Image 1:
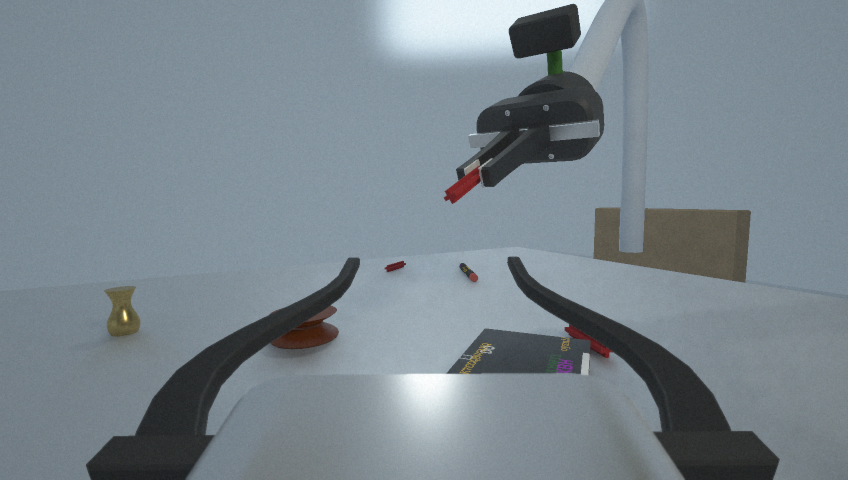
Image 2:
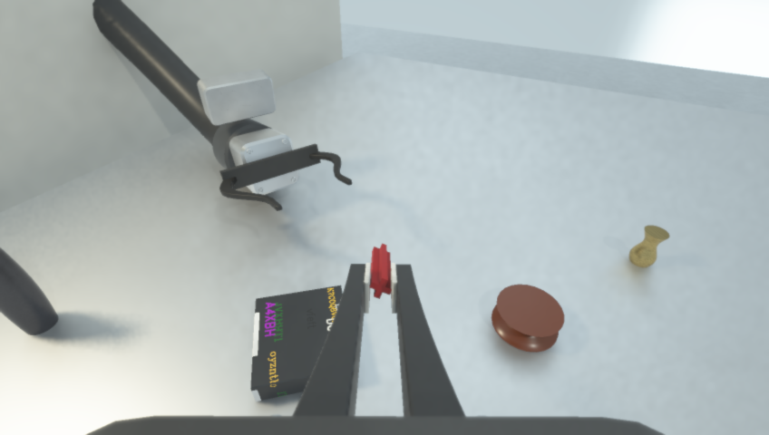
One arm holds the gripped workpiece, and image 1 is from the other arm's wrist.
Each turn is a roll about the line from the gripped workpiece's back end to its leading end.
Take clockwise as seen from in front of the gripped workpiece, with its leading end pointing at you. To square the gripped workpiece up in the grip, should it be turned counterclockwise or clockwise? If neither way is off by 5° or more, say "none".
Clockwise

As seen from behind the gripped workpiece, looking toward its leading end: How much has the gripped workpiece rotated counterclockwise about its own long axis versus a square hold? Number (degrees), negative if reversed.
-21.4

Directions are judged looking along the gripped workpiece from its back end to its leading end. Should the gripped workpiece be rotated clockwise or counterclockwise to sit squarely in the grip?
Counterclockwise

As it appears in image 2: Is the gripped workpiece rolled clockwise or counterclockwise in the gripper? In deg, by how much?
Clockwise, 21.4°
